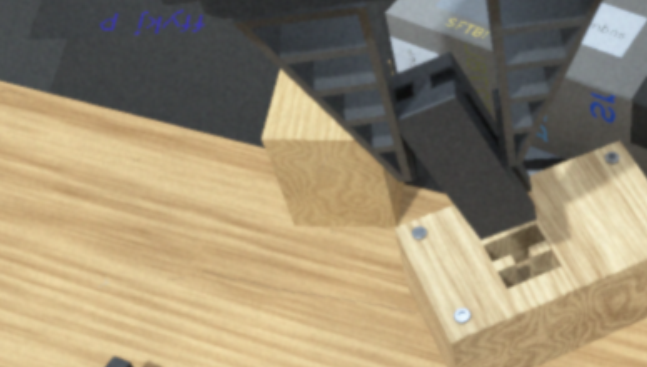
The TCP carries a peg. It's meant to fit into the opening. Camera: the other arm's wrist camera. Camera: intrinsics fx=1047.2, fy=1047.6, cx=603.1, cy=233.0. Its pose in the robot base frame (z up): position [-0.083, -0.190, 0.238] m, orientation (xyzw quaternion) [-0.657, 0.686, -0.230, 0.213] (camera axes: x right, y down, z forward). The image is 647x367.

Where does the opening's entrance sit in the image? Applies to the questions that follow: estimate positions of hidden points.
(521, 255)
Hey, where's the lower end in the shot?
(506, 208)
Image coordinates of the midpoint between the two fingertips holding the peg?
(459, 163)
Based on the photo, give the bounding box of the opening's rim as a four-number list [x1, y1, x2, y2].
[482, 225, 561, 286]
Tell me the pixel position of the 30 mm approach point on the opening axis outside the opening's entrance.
(515, 184)
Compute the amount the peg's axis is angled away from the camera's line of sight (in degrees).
46
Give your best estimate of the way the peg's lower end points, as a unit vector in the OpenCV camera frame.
[0.34, 0.57, 0.75]
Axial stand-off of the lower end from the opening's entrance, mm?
24.6 mm
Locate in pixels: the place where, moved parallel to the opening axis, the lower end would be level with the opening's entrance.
(512, 265)
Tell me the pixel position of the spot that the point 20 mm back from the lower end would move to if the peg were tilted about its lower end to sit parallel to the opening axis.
(500, 155)
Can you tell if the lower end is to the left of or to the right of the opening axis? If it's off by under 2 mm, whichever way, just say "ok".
left
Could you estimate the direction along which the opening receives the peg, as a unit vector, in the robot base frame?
[0.00, 0.00, -1.00]
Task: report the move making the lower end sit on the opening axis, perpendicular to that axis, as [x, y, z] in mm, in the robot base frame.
[3.0, -2.6, 0.0]
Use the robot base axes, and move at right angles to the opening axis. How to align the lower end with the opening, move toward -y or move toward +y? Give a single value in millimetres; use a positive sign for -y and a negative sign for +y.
2.6
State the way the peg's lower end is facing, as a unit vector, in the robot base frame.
[-0.03, -0.35, -0.94]
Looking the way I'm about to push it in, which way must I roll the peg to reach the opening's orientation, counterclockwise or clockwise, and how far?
Counterclockwise, 17°.
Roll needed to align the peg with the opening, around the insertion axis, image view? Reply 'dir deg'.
ccw 17
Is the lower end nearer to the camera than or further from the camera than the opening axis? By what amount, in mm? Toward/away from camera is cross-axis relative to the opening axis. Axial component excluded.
2.8 mm nearer
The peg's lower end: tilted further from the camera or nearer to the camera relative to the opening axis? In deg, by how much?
3° nearer
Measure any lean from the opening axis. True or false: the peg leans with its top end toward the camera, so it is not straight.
False
